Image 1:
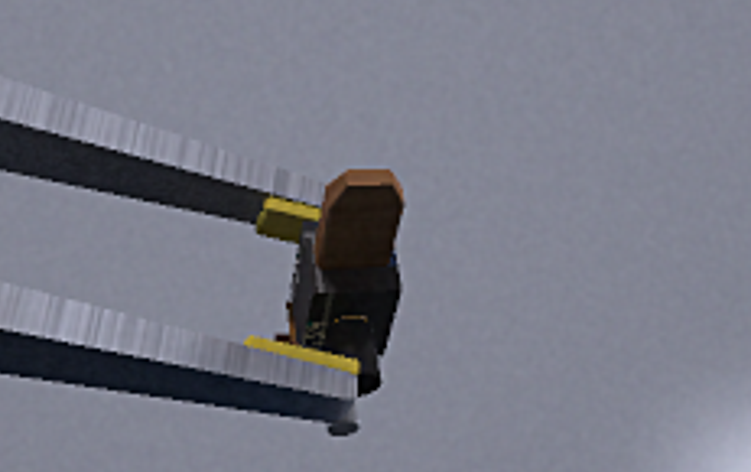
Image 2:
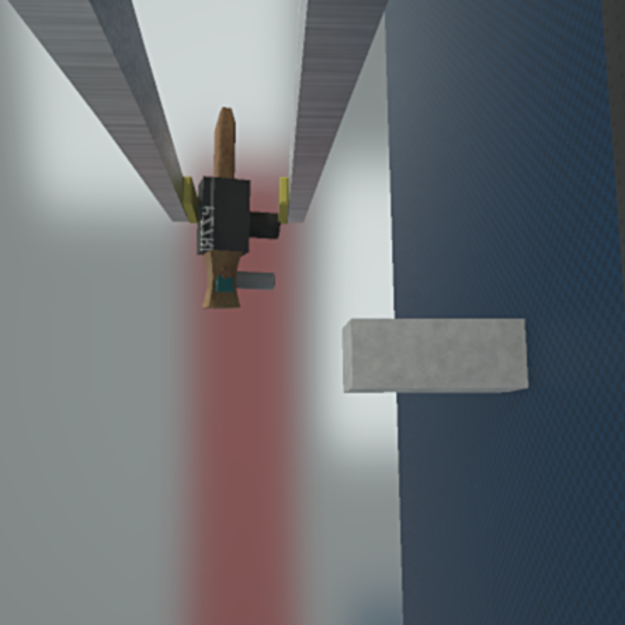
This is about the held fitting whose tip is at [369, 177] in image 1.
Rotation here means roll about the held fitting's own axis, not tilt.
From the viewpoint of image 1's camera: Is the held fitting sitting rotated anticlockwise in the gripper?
Yes

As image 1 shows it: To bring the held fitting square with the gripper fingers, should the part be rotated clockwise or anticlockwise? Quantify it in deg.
Clockwise, 12°
